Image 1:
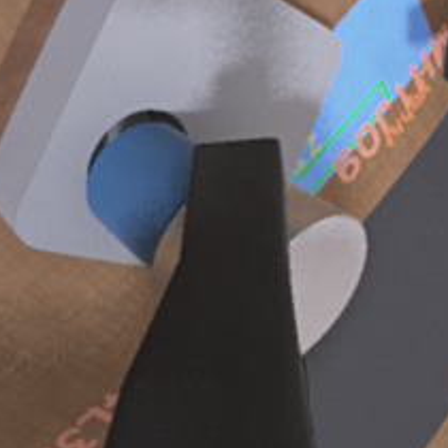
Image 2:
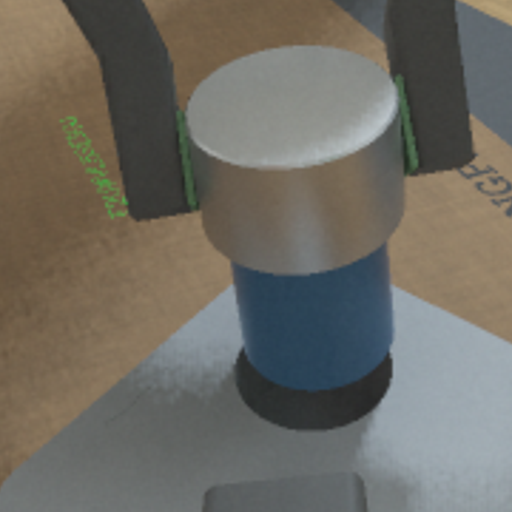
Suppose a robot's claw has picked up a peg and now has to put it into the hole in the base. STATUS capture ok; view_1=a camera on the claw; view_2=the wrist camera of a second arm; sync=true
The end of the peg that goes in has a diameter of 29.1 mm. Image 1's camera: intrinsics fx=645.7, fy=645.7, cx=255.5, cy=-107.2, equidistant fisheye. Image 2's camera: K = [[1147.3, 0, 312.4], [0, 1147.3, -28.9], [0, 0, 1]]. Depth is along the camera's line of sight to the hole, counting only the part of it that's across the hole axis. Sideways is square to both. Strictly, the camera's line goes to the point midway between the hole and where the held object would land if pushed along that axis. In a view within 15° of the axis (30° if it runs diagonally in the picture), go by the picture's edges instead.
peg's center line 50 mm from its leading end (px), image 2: (292, 113)
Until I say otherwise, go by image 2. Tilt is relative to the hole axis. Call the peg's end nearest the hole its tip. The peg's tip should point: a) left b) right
a
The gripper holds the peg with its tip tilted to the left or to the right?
The tip is tilted to the right.
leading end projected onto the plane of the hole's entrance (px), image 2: (319, 351)
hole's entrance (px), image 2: (313, 367)
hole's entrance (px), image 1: (140, 165)
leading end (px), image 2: (318, 330)
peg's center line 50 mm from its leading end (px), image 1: (294, 292)
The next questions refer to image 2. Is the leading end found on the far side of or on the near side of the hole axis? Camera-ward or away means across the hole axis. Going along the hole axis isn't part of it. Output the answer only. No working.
far side
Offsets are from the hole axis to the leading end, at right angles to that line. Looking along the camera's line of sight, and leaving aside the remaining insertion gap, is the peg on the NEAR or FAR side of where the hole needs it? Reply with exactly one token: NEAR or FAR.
FAR
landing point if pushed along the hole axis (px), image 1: (127, 167)
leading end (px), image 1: (139, 177)
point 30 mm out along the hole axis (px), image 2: (308, 243)
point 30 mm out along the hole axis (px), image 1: (219, 220)
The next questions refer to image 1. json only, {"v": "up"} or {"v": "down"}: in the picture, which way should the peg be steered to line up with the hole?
{"v": "up"}
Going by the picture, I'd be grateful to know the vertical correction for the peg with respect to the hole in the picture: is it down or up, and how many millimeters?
Up, 2.5 mm
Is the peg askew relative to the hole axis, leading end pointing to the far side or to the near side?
near side
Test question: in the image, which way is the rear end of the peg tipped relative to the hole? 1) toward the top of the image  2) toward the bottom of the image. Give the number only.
2
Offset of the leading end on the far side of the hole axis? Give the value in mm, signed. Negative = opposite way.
-3.1
